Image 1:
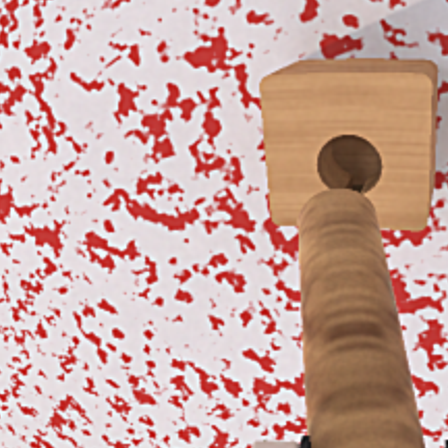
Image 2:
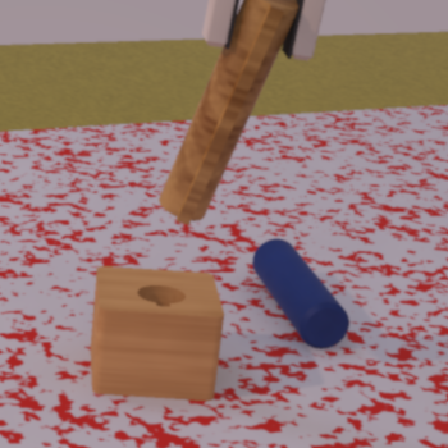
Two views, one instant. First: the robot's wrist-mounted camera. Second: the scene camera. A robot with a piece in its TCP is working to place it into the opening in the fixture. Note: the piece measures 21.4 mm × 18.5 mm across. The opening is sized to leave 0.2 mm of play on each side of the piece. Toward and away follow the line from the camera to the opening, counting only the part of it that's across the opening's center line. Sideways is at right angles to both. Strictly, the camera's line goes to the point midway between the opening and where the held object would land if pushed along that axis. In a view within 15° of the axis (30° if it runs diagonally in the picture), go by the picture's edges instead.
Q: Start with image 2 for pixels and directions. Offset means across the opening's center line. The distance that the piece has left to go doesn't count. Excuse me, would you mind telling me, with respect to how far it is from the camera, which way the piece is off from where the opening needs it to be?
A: Too near the camera
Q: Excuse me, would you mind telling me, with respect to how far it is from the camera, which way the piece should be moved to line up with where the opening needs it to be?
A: Farther from the camera
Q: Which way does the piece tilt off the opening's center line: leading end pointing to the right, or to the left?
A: left
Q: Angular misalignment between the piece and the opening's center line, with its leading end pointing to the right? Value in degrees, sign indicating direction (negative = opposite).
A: -16
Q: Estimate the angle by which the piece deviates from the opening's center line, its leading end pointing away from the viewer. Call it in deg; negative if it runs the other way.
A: +10
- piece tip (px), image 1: (337, 222)
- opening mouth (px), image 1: (349, 165)
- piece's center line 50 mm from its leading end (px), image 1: (357, 382)
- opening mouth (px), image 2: (161, 294)
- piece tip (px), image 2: (181, 207)
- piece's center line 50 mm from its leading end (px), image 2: (232, 90)
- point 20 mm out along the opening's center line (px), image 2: (166, 246)
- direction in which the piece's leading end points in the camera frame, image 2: [-0.30, 0.77, 0.56]
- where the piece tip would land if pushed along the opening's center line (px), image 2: (171, 297)
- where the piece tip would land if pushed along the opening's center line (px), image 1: (362, 175)
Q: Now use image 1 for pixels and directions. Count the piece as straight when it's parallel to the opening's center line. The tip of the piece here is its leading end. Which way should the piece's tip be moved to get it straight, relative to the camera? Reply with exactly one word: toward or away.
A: away
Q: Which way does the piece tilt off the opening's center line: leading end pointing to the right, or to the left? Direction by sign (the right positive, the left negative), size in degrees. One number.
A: -18
